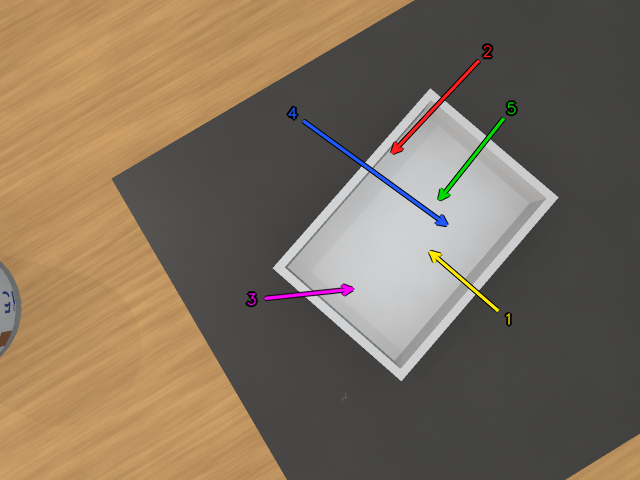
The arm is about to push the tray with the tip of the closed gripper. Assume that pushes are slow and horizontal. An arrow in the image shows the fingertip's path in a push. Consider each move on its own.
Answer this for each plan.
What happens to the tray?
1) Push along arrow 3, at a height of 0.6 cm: It slides, and turns counterclockwise by about 15° (seen from above).
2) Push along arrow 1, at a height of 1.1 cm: It slides along with almost no turn.
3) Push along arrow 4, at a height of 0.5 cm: It slides, and turns clockwise by about 35° (seen from above).
